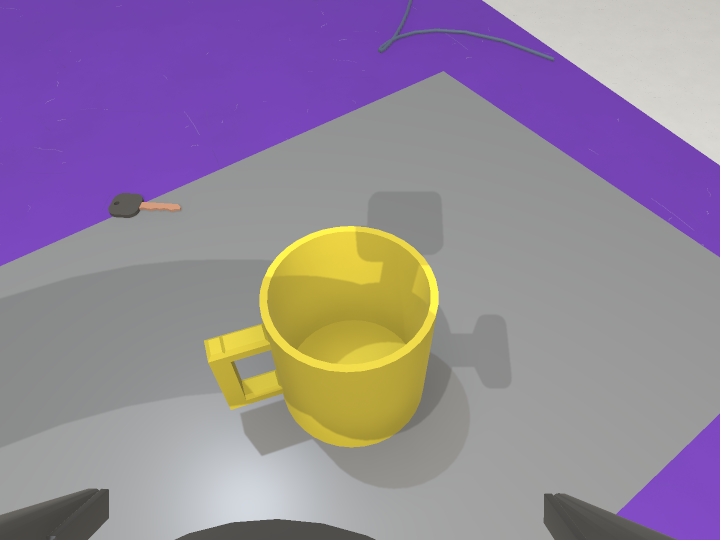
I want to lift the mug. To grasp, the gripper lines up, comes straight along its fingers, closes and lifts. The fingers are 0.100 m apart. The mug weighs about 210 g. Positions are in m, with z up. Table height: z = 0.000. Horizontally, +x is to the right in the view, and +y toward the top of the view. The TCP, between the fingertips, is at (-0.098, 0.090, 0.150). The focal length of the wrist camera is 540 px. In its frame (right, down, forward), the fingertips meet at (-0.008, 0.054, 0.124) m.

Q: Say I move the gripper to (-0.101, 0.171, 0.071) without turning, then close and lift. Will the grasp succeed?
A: No
